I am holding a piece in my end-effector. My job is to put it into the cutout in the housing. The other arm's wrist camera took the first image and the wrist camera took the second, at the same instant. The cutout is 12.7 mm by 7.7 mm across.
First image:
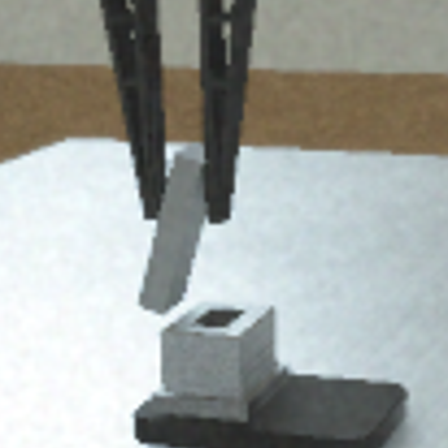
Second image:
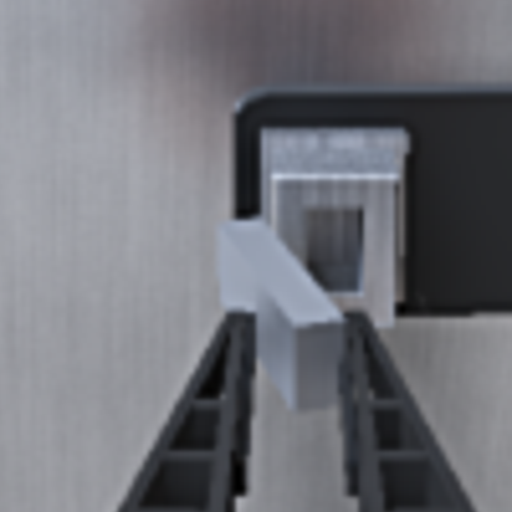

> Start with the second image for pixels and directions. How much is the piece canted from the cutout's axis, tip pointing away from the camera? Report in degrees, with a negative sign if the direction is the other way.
-1

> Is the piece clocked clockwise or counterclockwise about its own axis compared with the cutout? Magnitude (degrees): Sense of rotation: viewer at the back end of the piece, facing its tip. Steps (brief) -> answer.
Across its tip, its midline runs from (218, 261) to (262, 256)
Matched to the cutout, that would run from (218, 260) to (262, 256)
So it's rolled about 0°
Final answer: 0 degrees

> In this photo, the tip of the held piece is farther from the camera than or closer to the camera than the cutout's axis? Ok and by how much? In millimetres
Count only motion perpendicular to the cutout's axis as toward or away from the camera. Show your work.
The second image: tip at (240, 258), cutout at (334, 252)
The first image: tip at (160, 303), cutout at (218, 317)
Let g be the gap along the axis, d the offset away from the second image's camera, and s the offset to the right in the second image
s ≈ -12.8 mm
In the second image it looks -0.1 mm out along the axis: 0.36 g + 0.93 d + 0.09 s = -0.1
In the first image it looks 3.4 mm out along the axis: 0.96 g - 0.27 d - 0.11 s = 3.4
Solving: g = 2.2 mm, d = 0.3 mm
Final answer: 0.3 mm farther

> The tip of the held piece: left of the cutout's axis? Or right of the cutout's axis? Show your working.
Tip at (240, 258), cutout at (334, 252)
Gap along the axis ≈ 2.1 mm
Pushed straight in, it lands at (240, 252)
Its miss has a component of 93.9 px left
Scale that way ≈ 7.31 px/mm
Offset = 93.9 / 7.31 = 12.8 mm
Final answer: Left

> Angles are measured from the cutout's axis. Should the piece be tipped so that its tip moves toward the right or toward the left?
Its tip should move toward the right.

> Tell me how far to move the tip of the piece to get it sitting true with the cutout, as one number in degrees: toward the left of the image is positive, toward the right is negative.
-17°

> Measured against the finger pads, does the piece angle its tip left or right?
Left

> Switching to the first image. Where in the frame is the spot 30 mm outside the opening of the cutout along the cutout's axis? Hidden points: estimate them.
(213, 174)

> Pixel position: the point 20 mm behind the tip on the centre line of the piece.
(182, 215)

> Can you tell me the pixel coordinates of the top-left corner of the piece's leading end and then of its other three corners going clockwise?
(136, 306), (157, 290), (183, 300), (163, 316)

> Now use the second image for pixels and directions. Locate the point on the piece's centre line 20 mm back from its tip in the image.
(283, 317)

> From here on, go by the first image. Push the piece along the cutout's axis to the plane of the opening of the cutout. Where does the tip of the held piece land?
(160, 313)
